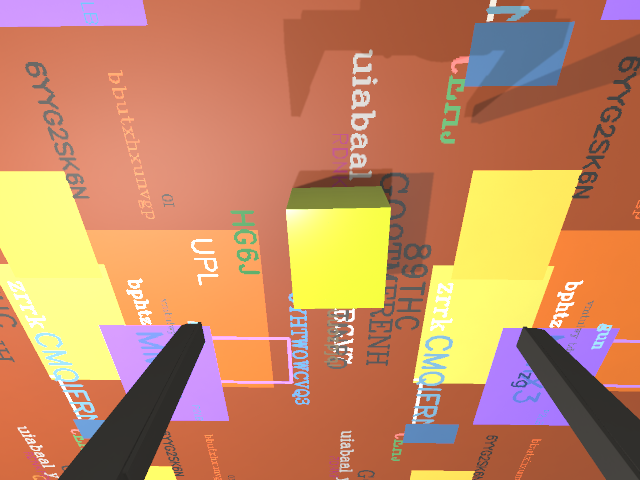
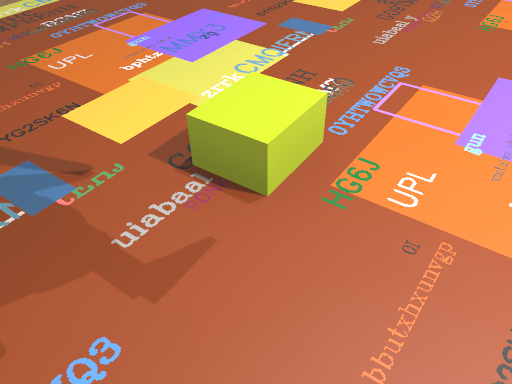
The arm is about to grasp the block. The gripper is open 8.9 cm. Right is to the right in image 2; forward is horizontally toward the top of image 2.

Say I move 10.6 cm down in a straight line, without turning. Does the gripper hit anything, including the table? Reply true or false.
false
